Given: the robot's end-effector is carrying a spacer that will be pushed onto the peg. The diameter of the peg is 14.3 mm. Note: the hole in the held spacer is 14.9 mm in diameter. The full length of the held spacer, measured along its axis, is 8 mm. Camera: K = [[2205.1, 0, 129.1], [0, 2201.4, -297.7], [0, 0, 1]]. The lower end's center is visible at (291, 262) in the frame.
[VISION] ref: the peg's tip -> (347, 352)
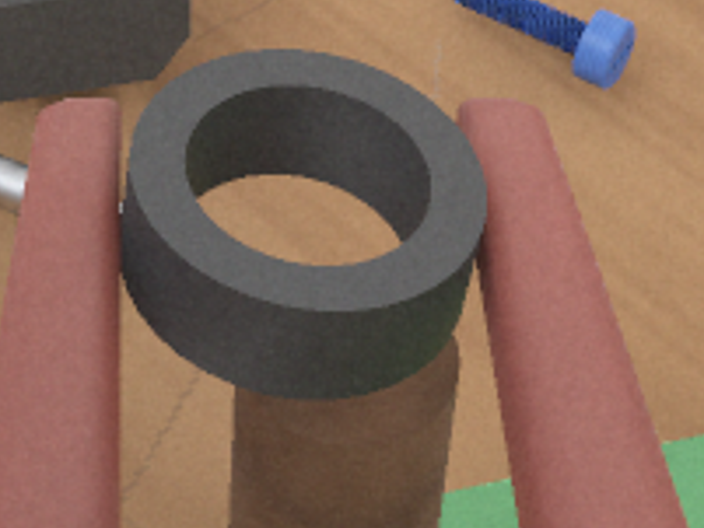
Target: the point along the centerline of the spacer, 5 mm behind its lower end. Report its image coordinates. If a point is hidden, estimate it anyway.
(301, 204)
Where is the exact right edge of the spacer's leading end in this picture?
(464, 290)
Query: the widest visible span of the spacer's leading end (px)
351 px
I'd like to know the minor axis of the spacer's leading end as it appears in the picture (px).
258 px
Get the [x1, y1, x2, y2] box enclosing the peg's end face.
[236, 265, 459, 446]
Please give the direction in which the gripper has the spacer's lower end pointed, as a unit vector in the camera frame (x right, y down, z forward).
[-0.09, 0.83, 0.54]
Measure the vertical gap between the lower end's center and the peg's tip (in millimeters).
7.8 mm
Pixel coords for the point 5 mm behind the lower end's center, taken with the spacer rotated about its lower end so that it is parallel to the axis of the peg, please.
(294, 206)
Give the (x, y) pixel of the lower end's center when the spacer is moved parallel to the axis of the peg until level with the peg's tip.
(286, 344)
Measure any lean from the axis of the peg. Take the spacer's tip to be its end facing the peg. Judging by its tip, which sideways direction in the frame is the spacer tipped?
Left
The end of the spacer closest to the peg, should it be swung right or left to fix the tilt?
It should be swung right.
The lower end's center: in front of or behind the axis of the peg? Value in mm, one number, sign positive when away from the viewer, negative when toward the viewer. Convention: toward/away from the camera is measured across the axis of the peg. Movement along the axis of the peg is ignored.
+0.1
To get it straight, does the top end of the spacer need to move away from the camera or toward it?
Toward
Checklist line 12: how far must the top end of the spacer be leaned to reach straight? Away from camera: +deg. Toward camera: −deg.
-3°
